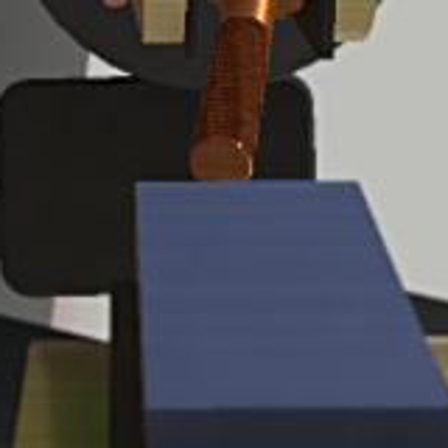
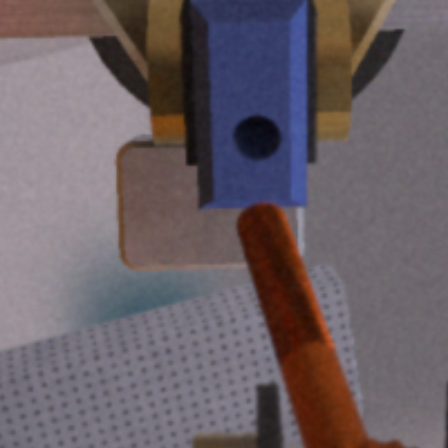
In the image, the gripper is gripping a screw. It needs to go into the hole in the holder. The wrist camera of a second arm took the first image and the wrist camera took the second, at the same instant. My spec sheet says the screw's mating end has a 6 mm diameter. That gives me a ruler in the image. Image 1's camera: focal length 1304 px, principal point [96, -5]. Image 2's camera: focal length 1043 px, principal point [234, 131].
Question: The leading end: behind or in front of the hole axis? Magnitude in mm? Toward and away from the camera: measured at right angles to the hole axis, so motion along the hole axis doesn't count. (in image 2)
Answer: Behind, 0.2 mm
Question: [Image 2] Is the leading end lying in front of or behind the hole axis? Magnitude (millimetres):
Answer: Behind, 0.2 mm
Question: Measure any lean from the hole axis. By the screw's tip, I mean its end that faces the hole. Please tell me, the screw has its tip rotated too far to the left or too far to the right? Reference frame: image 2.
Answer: Too far to the left.
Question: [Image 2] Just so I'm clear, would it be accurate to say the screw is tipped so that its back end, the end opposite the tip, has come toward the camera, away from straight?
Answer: No
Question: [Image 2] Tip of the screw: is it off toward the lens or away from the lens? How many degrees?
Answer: Toward the lens, 13°
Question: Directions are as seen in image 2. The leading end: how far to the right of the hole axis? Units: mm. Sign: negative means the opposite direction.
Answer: -0.1
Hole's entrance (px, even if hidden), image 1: [250, 311]
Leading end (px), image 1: [220, 165]
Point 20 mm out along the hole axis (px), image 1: [226, 192]
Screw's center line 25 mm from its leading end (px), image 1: [245, 27]
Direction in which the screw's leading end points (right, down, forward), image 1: [-0.19, 0.49, -0.85]
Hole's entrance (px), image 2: [256, 138]
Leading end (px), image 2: [260, 221]
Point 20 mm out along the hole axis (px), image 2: [260, 200]
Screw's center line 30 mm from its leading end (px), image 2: [329, 423]
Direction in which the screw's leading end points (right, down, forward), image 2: [-0.19, -0.55, 0.81]
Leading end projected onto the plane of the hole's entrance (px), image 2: [256, 139]
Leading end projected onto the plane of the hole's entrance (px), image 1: [249, 308]
